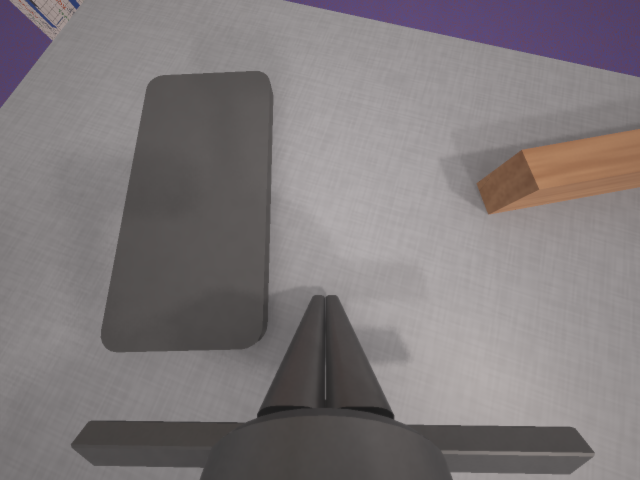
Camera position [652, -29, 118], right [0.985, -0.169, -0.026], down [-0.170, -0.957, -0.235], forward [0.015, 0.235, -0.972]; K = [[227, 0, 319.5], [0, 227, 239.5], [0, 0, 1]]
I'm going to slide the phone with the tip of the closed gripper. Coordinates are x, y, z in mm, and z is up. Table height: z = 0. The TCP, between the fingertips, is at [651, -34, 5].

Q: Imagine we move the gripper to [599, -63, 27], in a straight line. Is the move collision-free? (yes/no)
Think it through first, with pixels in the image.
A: Path of the gripper's tip: [325, 305] to [192, 420]
Height above the table: 5 mm to 27 mm
Nothing is in the way.
Answer: yes
